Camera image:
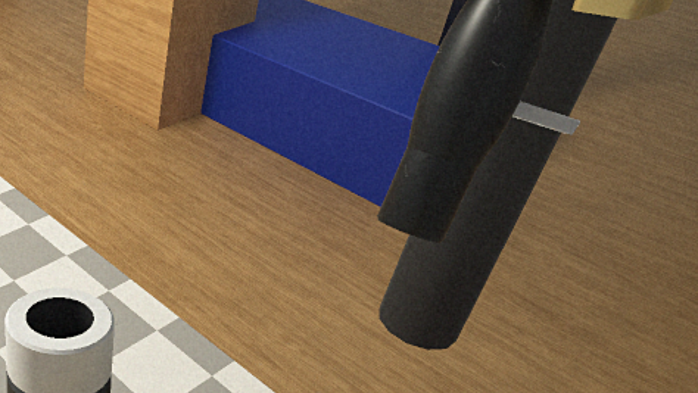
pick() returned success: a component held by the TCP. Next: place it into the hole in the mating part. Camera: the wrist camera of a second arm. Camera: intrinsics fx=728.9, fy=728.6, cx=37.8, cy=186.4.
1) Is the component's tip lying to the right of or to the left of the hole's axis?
right
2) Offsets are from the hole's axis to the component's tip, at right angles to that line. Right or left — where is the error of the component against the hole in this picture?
Right
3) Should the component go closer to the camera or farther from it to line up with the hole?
Closer
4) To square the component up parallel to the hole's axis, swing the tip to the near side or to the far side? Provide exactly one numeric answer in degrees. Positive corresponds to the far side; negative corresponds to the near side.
17
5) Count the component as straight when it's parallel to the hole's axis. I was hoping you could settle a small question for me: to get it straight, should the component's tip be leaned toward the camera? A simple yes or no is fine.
No
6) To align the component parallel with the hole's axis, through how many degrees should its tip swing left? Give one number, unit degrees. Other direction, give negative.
-13
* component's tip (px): (408, 230)
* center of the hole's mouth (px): (59, 316)
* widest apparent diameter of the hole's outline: 68 px
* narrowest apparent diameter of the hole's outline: 41 px
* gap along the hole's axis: 0.0131 m
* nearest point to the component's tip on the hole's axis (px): (61, 232)
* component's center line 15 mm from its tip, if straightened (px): (437, 119)
